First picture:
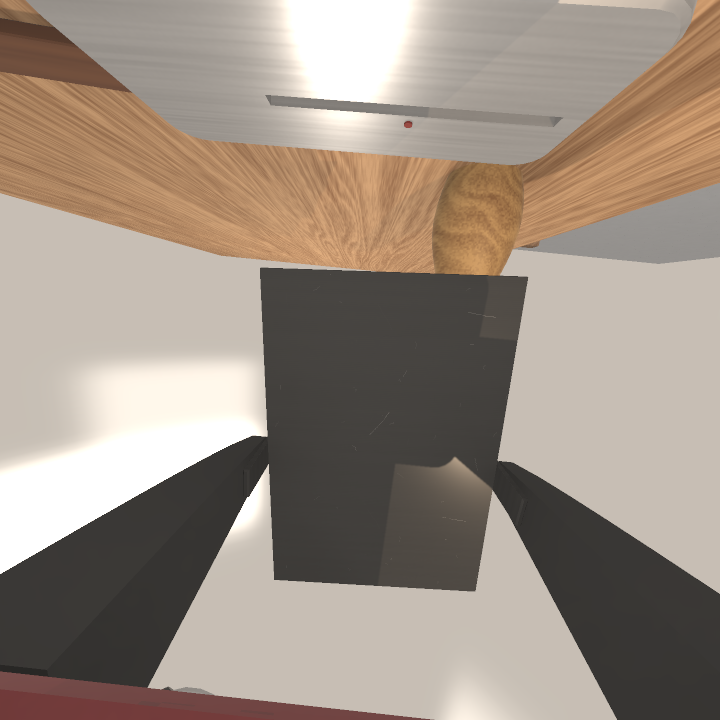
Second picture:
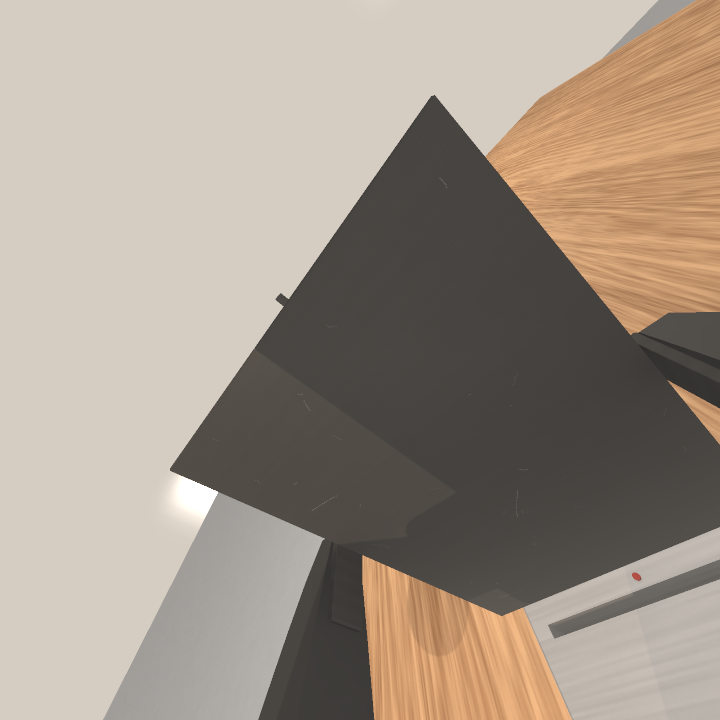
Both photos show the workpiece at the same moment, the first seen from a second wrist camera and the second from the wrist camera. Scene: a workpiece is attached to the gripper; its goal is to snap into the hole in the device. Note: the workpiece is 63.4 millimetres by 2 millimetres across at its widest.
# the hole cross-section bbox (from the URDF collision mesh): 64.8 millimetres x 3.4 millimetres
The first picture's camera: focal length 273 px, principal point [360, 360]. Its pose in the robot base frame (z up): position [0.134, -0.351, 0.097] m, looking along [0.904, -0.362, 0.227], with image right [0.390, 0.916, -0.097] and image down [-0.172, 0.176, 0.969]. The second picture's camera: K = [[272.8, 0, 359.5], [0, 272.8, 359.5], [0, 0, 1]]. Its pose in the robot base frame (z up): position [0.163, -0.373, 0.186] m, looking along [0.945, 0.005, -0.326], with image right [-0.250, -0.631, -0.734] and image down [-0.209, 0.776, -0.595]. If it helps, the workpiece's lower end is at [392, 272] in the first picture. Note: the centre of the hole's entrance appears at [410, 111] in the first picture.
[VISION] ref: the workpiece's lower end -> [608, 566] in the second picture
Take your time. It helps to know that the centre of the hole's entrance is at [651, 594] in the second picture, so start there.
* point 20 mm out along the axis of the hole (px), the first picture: [398, 209]
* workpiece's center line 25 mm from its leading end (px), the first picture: [386, 372]
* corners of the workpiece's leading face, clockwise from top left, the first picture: [262, 267], [525, 276], [520, 277], [265, 268]
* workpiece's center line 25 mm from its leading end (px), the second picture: [550, 528]
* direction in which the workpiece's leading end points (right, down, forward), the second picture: [0.77, 0.55, 0.30]
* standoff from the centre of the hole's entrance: 34.8 mm
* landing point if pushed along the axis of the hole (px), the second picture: [662, 609]
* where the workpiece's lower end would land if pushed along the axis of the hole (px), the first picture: [412, 100]
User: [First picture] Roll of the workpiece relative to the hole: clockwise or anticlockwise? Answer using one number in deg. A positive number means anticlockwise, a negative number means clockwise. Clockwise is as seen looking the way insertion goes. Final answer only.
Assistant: -2
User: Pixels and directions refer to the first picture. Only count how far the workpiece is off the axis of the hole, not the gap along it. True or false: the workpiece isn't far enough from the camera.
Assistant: True
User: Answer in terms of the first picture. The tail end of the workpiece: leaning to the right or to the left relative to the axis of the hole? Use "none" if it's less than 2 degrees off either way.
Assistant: right
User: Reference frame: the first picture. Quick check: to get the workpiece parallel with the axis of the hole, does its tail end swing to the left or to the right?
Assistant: left
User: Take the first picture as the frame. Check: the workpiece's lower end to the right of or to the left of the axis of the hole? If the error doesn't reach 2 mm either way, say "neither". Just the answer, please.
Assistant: neither
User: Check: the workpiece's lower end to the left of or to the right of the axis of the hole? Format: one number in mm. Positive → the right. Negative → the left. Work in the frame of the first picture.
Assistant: 0.2
